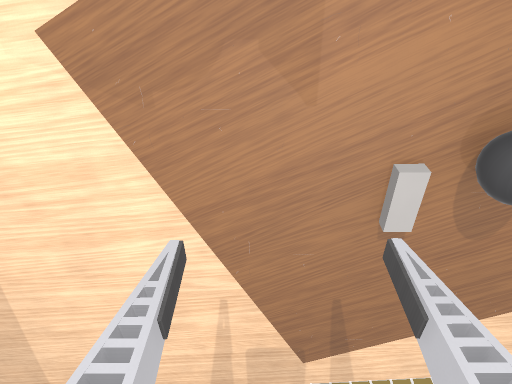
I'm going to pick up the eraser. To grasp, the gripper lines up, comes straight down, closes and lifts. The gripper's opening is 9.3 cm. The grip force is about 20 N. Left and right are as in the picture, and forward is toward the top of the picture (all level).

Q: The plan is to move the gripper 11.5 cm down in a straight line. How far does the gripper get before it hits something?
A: About 10.8 cm
